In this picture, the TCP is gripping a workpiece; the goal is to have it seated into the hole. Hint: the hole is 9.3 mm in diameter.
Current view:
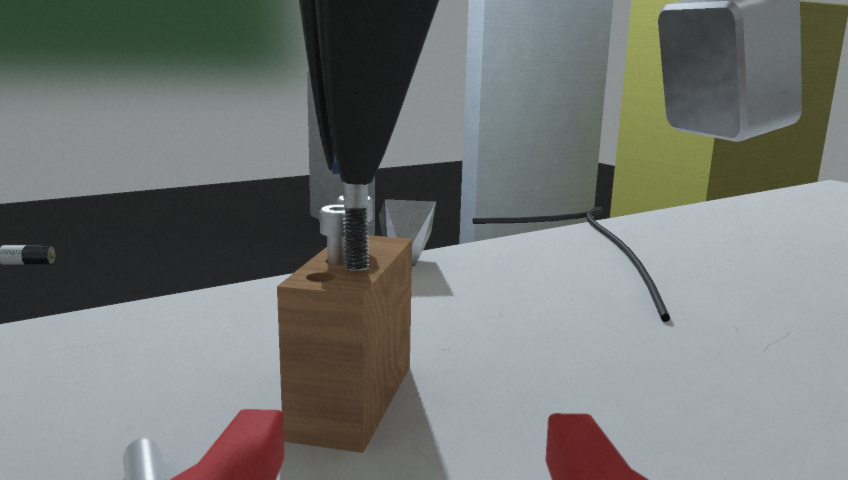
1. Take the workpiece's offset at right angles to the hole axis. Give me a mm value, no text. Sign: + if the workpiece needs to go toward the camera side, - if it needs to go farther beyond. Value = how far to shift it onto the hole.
2.3
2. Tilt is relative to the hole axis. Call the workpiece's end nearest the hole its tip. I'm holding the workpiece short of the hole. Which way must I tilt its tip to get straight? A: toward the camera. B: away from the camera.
B
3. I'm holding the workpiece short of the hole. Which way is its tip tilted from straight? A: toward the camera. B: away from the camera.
A
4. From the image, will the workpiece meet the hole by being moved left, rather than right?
Yes
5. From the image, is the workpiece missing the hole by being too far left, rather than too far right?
No
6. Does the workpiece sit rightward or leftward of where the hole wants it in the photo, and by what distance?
Rightward, 11.3 mm
